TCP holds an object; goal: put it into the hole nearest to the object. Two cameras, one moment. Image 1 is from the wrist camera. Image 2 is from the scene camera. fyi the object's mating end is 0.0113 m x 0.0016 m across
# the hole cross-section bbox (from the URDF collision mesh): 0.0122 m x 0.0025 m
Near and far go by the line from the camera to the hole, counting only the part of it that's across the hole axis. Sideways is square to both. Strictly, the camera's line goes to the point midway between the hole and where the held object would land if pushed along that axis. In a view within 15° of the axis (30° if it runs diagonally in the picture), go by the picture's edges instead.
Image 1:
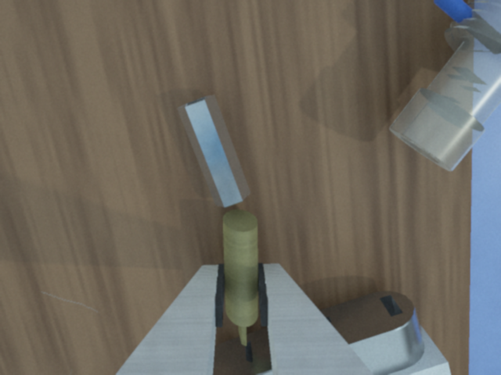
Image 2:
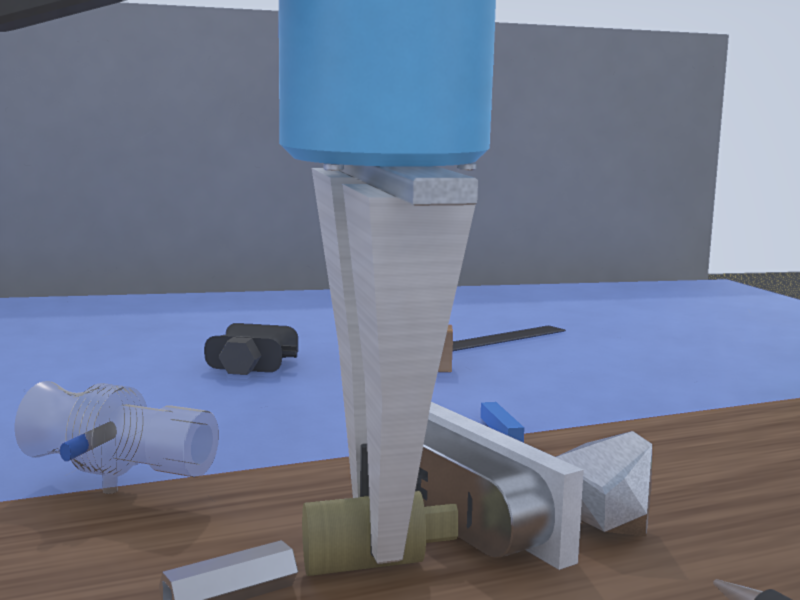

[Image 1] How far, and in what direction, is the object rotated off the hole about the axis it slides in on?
6 degrees counterclockwise

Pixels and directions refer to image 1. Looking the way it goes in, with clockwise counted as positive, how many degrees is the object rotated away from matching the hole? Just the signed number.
-6

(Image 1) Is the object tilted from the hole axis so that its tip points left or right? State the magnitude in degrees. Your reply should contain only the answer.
18° left

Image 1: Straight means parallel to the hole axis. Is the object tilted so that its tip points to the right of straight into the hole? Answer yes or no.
no
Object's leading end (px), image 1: [242, 337]
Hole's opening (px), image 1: [248, 351]
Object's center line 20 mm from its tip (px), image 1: [241, 289]
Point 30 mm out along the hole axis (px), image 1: [221, 284]
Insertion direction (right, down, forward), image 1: [0.32, 0.90, 0.30]
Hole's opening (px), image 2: [469, 511]
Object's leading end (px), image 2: [457, 522]
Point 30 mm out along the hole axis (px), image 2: [388, 533]
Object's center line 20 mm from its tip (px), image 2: [394, 529]
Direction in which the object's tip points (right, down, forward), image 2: [0.96, -0.04, 0.27]
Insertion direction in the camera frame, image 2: [0.83, -0.09, 0.55]
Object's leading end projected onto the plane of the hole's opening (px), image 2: [470, 518]
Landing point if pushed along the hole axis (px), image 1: [246, 348]
